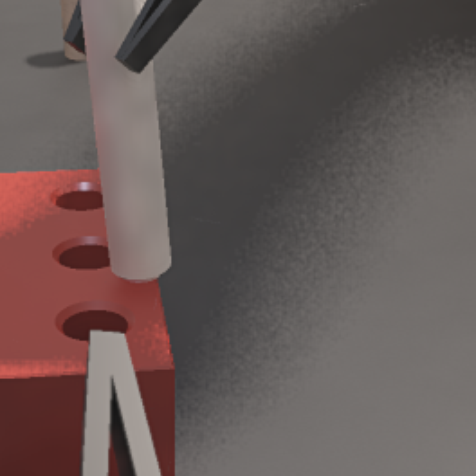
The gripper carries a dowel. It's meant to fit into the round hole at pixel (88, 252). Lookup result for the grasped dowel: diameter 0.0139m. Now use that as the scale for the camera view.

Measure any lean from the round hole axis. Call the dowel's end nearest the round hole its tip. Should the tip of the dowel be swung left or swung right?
It should be swung left.
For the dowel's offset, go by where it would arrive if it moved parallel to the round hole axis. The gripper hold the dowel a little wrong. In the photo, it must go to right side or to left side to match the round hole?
Left side
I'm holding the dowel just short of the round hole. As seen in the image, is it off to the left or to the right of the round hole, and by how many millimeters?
To the right, 12.3 mm
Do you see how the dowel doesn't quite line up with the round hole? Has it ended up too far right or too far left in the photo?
It's ended up too far right.
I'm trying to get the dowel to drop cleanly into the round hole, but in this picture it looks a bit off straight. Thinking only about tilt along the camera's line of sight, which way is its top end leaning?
Toward the camera
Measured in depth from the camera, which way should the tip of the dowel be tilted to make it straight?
Toward the camera
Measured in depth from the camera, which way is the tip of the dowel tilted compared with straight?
Away from the camera
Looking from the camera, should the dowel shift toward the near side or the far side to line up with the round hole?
Far side
